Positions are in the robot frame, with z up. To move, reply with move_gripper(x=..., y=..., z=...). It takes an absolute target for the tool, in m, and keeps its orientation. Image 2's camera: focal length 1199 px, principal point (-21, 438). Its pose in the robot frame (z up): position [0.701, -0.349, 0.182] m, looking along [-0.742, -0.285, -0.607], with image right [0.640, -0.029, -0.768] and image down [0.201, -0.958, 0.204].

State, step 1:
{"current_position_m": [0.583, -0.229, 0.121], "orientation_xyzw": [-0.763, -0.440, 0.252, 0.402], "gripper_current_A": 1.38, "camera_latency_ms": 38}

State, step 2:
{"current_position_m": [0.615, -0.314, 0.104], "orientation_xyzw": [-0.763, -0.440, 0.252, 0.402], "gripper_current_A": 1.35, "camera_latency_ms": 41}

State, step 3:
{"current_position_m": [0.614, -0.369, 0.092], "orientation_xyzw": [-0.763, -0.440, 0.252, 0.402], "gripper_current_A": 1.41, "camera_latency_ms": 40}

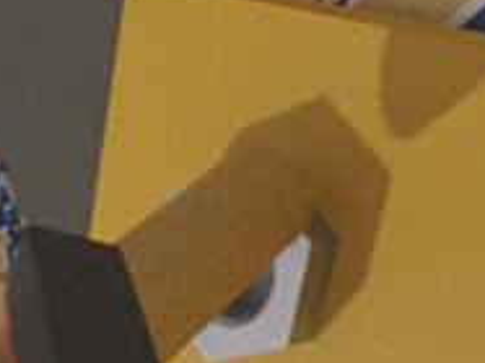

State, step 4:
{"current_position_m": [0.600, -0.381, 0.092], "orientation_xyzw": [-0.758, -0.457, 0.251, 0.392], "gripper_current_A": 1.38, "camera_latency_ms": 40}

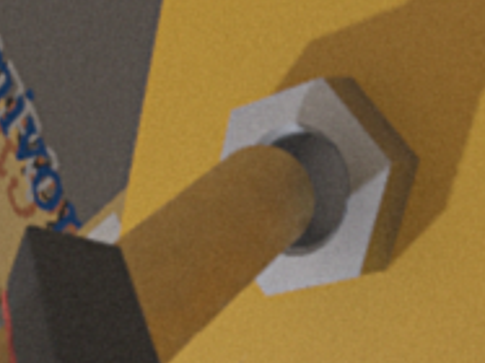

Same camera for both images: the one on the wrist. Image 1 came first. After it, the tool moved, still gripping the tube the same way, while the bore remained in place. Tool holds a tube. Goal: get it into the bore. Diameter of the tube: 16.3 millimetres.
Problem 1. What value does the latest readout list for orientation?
[-0.758, -0.457, 0.251, 0.392]
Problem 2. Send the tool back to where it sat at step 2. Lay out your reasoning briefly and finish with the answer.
Now at [0.600, -0.381, 0.092]
Move by [0.015, 0.067, 0.012]
x: 0.600 + 0.015 = 0.615
y: -0.381 + 0.067 = -0.314
z: 0.092 + 0.012 = 0.104
So: move_gripper(x=0.615, y=-0.314, z=0.104)
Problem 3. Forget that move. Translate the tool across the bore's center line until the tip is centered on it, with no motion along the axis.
move_gripper(x=0.601, y=-0.380, z=0.092)
